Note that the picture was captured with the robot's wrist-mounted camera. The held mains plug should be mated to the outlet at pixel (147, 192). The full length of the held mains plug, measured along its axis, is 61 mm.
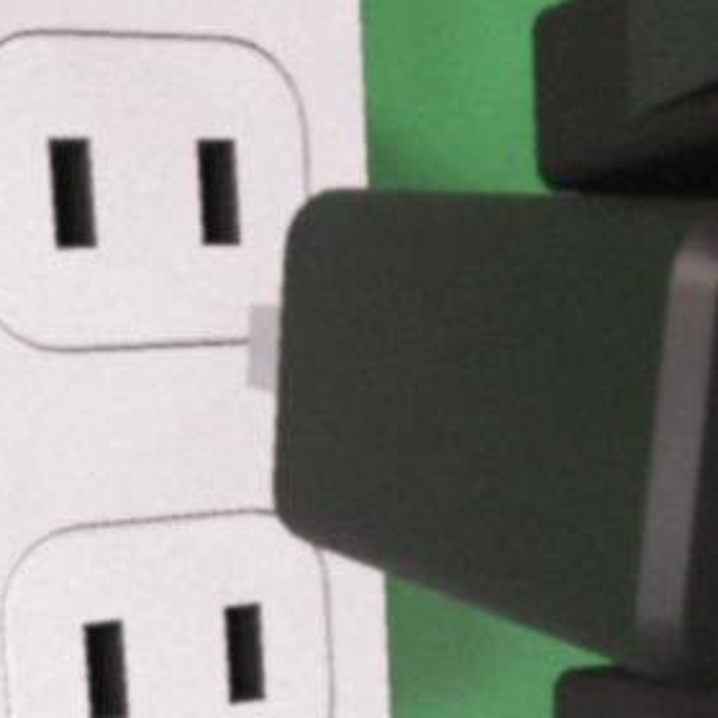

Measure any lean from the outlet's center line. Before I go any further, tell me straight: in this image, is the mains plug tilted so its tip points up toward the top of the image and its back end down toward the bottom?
Yes
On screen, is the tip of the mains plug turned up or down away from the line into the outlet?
up
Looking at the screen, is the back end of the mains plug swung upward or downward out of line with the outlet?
downward
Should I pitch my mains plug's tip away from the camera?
No.
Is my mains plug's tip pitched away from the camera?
Yes.
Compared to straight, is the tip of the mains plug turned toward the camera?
No
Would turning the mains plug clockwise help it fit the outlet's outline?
No.
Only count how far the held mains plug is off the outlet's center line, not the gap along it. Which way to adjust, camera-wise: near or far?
Near.
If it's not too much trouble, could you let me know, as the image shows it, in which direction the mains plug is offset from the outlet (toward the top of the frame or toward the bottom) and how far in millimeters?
Toward the bottom of the frame, 13.8 mm
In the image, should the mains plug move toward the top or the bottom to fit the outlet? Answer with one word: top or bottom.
top
